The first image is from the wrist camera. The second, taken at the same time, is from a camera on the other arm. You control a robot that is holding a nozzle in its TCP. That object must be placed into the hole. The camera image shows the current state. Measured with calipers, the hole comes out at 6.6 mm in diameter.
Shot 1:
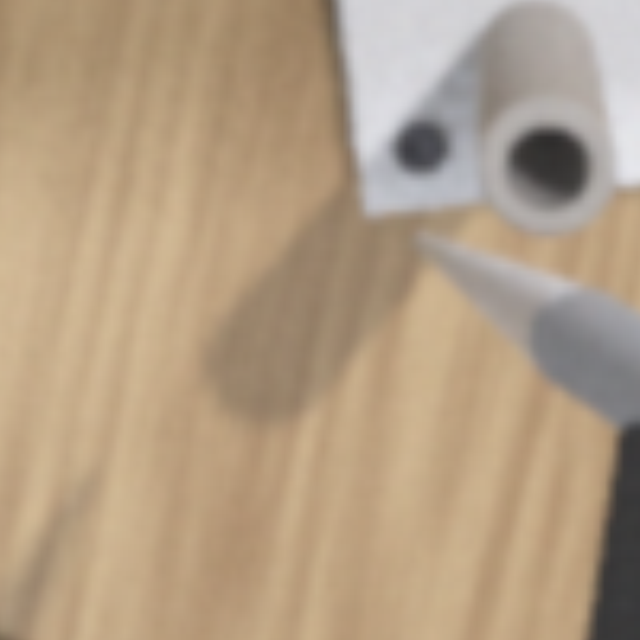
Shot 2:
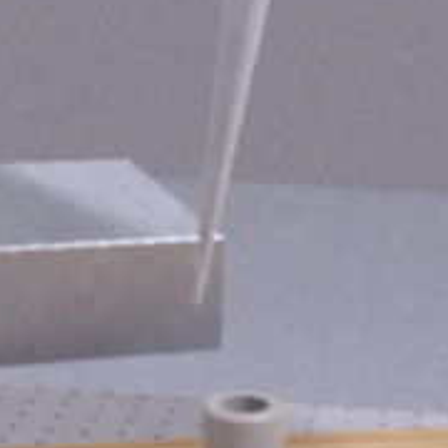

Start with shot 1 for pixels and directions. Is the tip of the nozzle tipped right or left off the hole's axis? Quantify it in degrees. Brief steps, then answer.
Tip at (420, 241)
50 mm back along its center line: (577, 337)
If it were straight, that would be at (410, 408)
The difference has a component of 167.8 px right
At about 16.89 px/mm, that's 167.8 / 16.89 = 9.9 mm
Its back end leans asin(9.9 / 50) = 11° that way, so its tip points left
=> 11° left
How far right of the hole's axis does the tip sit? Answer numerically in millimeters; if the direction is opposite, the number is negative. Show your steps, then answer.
Tip at (420, 241), hole at (548, 167)
Gap along the axis ≈ 11.1 mm
Pushed straight in, it lands at (422, 212)
Its miss has a component of 126.4 px left
Scale that way ≈ 13.52 px/mm
Offset = 126.4 / 13.52 = 9.3 mm
=> -9.3
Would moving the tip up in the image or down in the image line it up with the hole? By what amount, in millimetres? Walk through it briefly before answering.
Tip at (420, 241), hole at (548, 167)
Gap along the axis ≈ 11.1 mm
Pushed straight in, it lands at (422, 212)
Its miss has a component of 42.1 px down in the image
Scale that way ≈ 13.26 px/mm
Offset = 42.1 / 13.26 = 3.2 mm
=> 3.2 mm up
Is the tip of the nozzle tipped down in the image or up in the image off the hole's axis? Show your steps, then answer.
Tip at (420, 241)
50 mm back along its center line: (577, 337)
If it were straight, that would be at (410, 408)
The difference has a component of 63.5 px up in the image
At about 16.38 px/mm, that's 63.5 / 16.38 = 3.9 mm
Its back end leans asin(3.9 / 50) = 4° that way, so its tip points down in the image
=> Down
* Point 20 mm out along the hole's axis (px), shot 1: (553, 219)
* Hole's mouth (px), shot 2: (244, 404)
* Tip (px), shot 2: (194, 303)
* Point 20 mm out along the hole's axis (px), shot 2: (247, 252)
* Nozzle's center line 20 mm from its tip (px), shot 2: (219, 158)
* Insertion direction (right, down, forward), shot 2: [-0.05, 0.92, 0.38]
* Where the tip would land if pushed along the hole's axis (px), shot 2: (194, 383)
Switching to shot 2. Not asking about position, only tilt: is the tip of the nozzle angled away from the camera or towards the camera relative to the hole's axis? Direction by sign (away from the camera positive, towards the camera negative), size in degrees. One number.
9
